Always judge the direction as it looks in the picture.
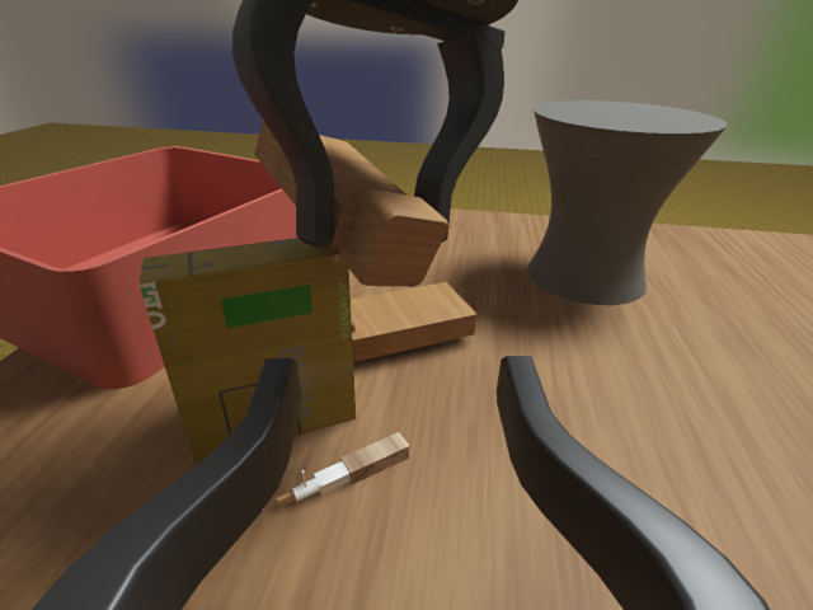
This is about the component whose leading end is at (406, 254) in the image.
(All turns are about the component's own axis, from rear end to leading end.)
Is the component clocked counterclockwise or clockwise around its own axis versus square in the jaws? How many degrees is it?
7 degrees clockwise
